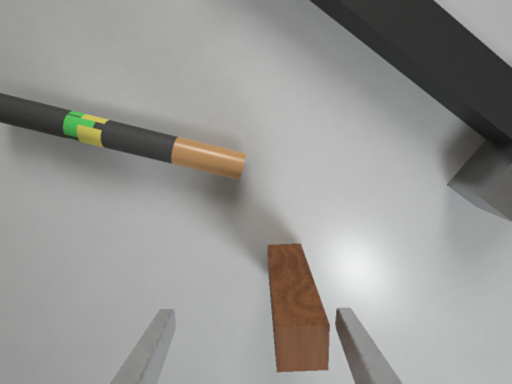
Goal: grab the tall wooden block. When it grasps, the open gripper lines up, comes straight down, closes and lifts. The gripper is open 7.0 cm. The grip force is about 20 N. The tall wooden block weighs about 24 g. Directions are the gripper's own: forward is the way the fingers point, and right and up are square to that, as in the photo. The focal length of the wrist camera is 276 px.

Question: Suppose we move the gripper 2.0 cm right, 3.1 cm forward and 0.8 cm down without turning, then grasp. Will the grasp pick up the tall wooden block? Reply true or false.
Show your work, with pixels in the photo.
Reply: Open fingertips: (227, 289) and (354, 289)
Their height above the table: 3.7 cm
Way in: clear.
The fingers overlap it by 3.7 cm from their tips.
Width at the pads: 2.2 cm
Once gripped, the pads press on it head-on.
Weight: about 24 g
Center of mass: (291, 294), 0.3 cm horizontally from the middle of where it's gripped
The pads can hold that.
Answer: true
